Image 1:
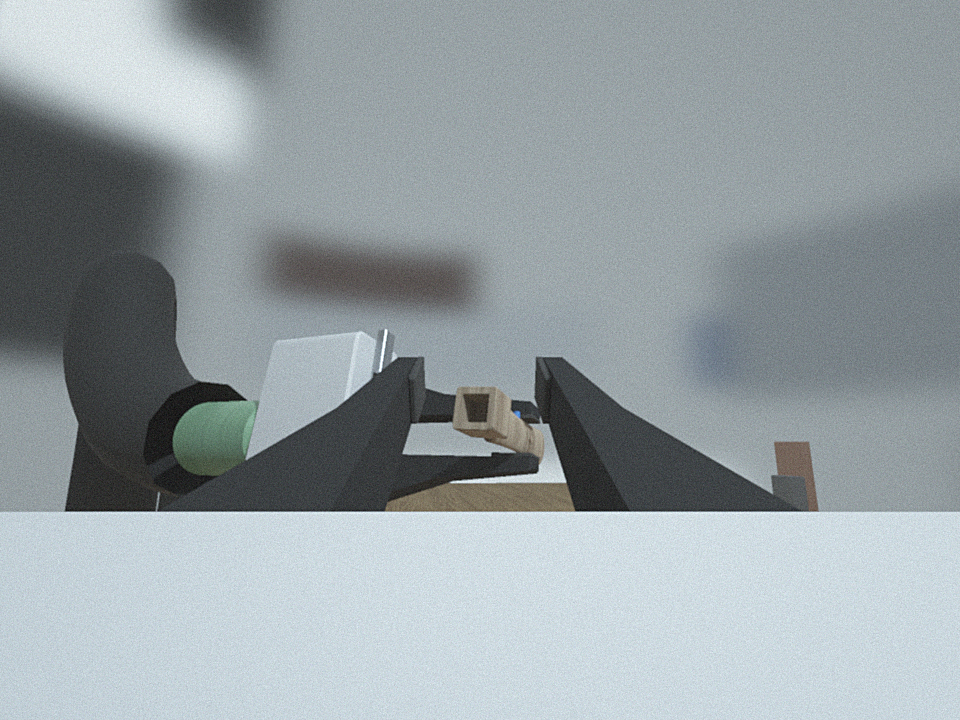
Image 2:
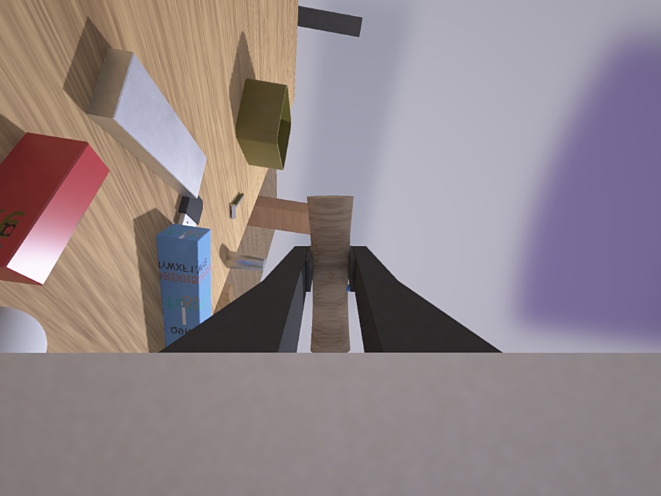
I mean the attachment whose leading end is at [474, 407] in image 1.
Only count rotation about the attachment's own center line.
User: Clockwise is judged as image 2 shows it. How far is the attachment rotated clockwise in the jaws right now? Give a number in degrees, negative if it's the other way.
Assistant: -2.3
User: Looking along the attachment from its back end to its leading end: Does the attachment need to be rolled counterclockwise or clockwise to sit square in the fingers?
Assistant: clockwise
